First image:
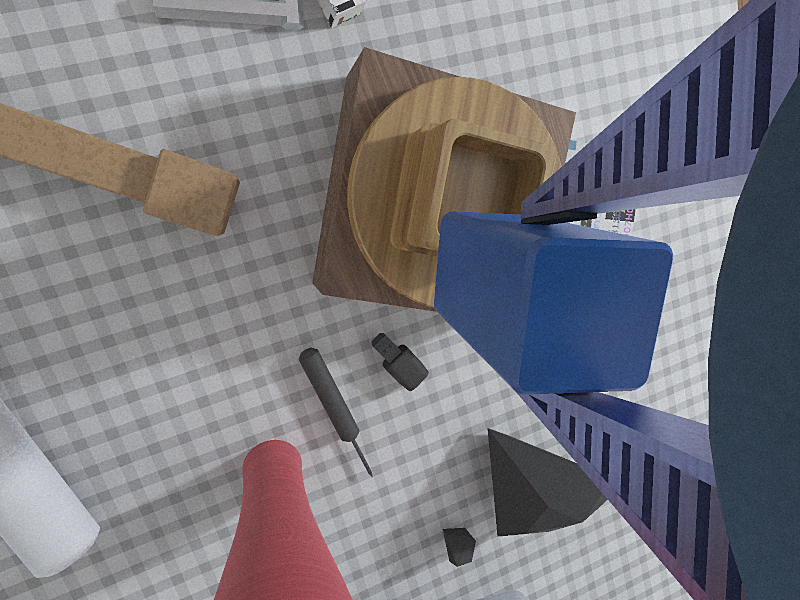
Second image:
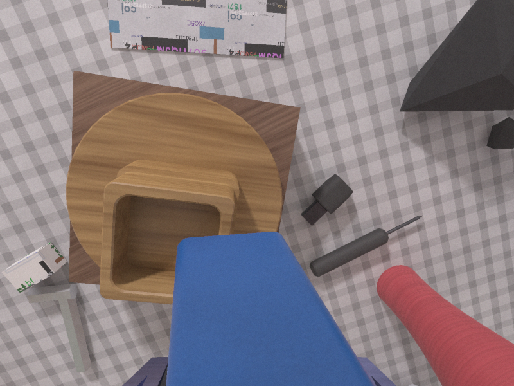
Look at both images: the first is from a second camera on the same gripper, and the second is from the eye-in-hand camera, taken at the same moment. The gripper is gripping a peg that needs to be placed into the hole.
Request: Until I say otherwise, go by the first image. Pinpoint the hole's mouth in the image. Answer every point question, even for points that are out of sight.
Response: [492, 195]
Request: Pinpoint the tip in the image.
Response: [485, 264]
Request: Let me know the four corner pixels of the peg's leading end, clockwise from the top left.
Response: [444, 214], [534, 219], [522, 310], [435, 309]
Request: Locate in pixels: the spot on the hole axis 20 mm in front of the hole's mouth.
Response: [525, 192]
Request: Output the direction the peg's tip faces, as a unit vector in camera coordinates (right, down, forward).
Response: [-0.20, -0.26, 0.94]
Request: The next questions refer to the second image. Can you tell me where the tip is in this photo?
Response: [232, 279]
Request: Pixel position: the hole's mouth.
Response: [165, 249]
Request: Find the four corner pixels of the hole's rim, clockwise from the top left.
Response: [116, 194], [222, 207], [210, 298], [110, 290]
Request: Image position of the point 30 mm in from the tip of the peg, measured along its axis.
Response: [249, 357]
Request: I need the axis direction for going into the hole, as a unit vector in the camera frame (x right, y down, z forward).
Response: [-0.09, -0.24, 0.97]
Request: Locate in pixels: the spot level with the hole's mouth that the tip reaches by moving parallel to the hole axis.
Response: [231, 264]
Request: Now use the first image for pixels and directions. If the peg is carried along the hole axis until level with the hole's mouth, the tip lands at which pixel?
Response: [470, 261]
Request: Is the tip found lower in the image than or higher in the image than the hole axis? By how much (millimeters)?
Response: lower, 20.7 mm
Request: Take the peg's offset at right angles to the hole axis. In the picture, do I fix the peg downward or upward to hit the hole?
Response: Fix it upward in the picture.
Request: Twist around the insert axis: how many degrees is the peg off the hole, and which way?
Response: 9°, counterclockwise
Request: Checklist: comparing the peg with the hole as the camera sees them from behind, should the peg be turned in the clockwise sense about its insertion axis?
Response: Yes
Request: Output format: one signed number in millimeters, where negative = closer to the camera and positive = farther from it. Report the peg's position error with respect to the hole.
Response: -6.1
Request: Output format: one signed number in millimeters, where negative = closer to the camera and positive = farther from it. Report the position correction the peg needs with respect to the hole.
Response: 6.1
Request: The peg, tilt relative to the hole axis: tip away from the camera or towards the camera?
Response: away
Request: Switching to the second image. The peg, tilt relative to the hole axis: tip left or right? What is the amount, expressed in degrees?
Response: left, 7°
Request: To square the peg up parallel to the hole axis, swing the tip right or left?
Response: right
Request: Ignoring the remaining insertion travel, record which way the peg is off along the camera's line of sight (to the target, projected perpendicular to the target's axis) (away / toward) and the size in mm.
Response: Away, 1.1 mm
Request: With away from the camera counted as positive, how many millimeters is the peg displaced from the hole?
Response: 1.1 mm
